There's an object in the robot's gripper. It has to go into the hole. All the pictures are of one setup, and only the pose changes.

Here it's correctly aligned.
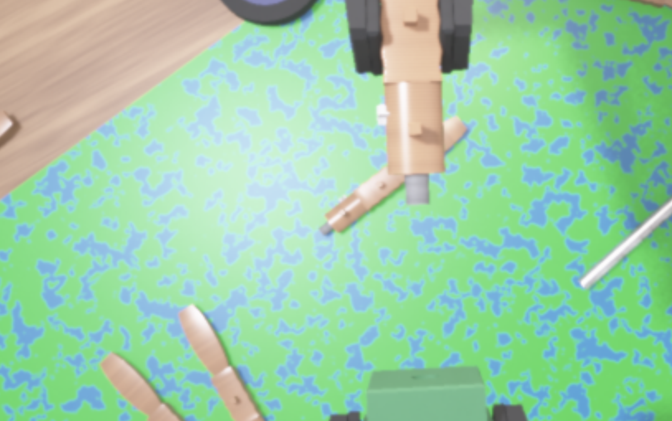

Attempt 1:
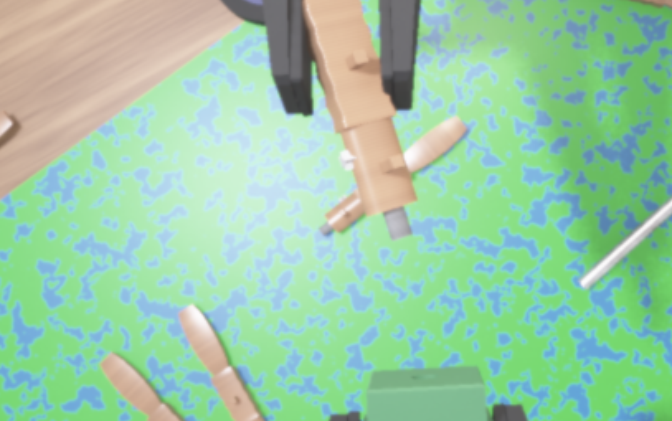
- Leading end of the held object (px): [402, 238]
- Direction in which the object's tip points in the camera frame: [0.30, 0.95, 0.02]
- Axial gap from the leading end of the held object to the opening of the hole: 0.022 m

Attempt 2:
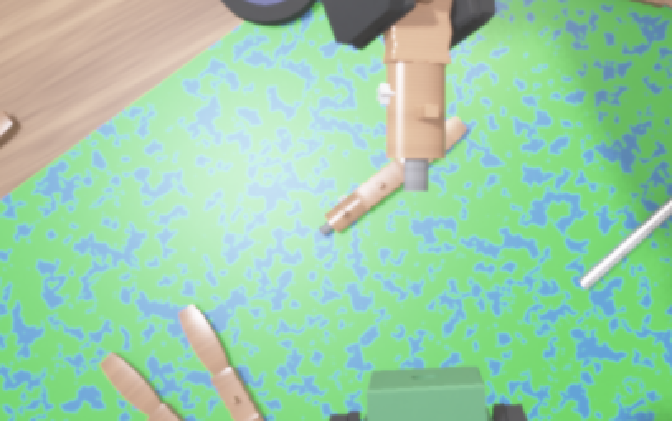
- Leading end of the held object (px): [415, 191]
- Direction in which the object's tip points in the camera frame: [-0.01, 1.00, 0.04]
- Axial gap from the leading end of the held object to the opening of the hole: 0.029 m

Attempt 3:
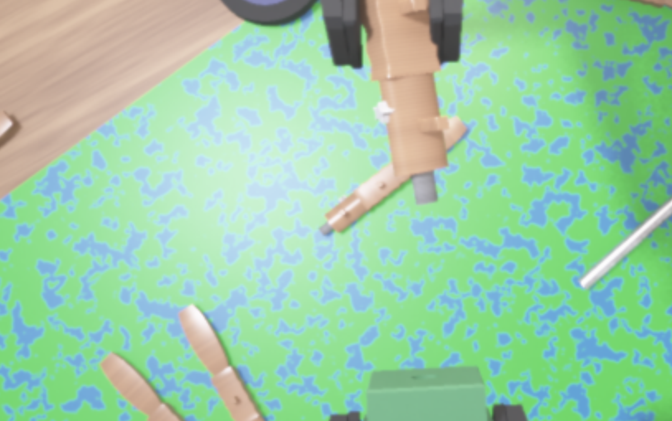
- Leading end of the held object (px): [427, 203]
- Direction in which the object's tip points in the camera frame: [0.16, 0.98, 0.11]
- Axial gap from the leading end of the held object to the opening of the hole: 0.027 m

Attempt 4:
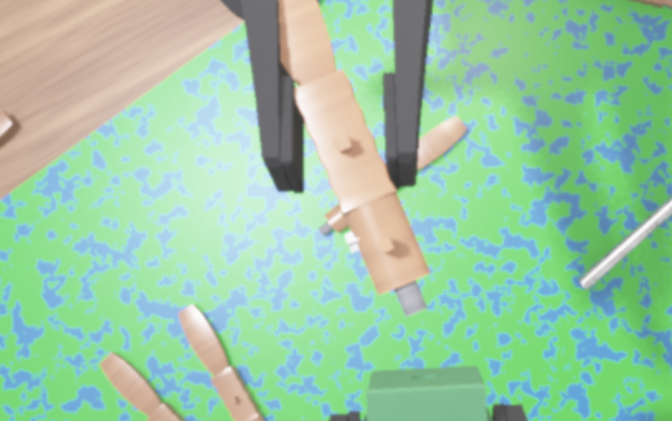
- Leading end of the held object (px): [416, 312]
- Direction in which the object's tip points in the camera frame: [0.39, 0.92, -0.02]
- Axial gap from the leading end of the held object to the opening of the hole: 0.010 m

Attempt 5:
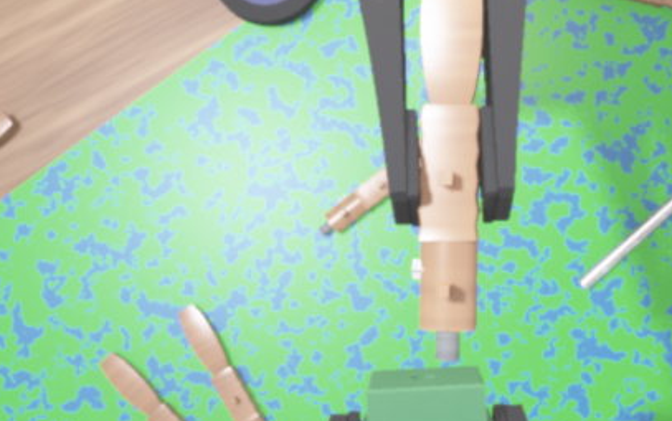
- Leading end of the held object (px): [447, 360]
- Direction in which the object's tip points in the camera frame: [-0.02, 1.00, 0.01]
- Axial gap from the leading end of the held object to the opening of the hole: 0.002 m
